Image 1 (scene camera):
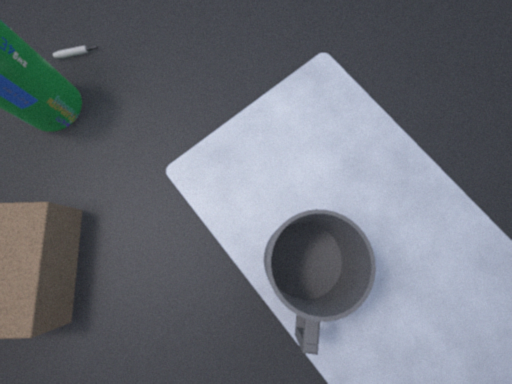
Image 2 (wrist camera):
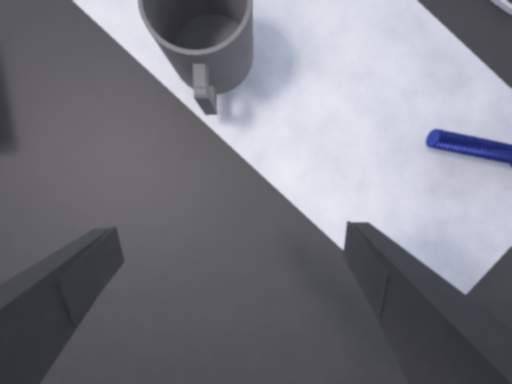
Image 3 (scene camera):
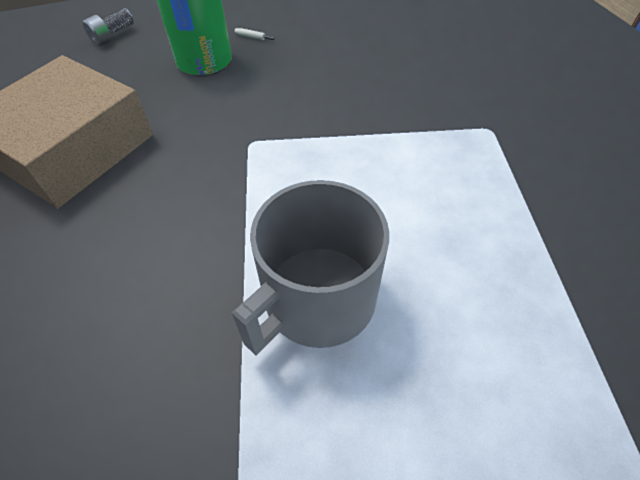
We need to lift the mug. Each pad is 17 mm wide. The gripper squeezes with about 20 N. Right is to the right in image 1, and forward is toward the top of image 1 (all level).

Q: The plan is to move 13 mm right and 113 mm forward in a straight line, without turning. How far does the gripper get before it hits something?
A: All the way
